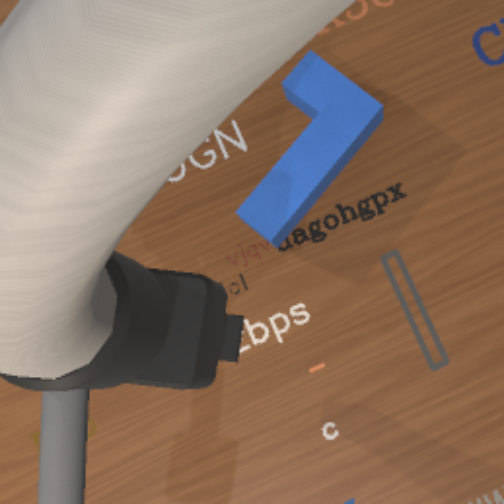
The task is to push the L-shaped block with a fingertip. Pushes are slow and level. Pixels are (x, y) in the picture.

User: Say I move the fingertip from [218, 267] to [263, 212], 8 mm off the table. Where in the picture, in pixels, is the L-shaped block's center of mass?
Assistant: [313, 147]

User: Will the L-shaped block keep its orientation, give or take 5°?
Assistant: Yes.
